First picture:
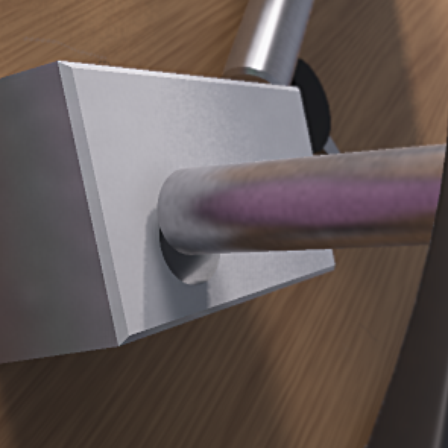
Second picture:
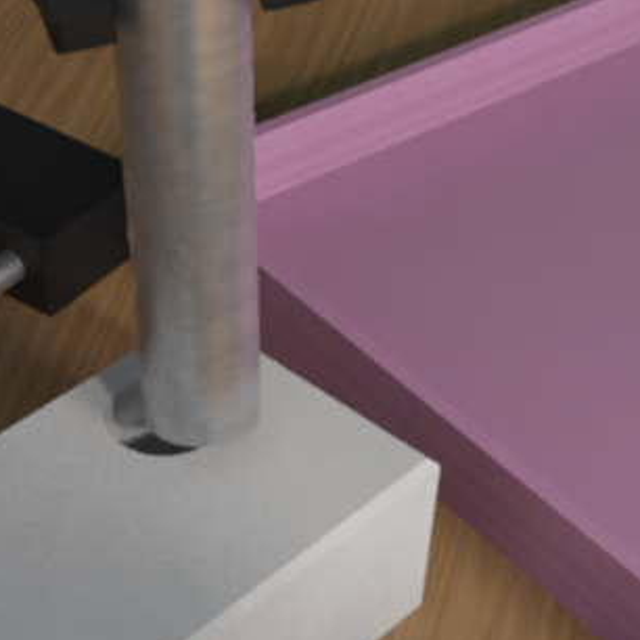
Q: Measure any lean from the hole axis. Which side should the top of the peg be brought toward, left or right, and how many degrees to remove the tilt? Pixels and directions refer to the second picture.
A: Right, 2°
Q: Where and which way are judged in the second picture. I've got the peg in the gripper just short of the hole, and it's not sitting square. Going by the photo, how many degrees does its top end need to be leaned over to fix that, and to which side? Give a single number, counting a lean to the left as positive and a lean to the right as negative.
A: -2°
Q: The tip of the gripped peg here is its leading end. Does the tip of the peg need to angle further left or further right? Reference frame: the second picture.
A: Further left
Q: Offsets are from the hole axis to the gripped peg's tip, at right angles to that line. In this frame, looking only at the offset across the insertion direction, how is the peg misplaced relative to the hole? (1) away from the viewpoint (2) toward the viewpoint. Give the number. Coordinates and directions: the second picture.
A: 2
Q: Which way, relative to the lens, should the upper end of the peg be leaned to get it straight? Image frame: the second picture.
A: Toward the lens
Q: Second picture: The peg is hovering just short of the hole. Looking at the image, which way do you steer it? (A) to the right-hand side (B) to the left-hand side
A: B
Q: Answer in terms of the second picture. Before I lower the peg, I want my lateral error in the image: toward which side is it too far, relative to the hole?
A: The right.
